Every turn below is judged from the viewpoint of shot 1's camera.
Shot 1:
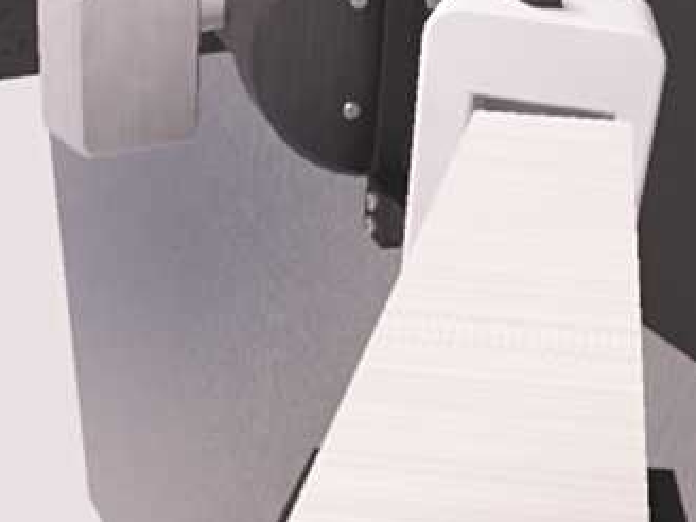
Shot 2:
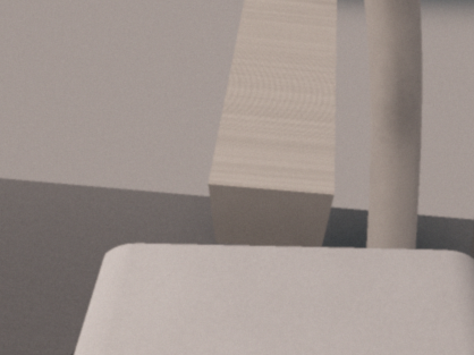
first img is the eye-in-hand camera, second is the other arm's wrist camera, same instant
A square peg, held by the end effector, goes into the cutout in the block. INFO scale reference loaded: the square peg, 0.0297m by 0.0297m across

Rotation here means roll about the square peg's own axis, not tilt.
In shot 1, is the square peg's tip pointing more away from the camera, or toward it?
away
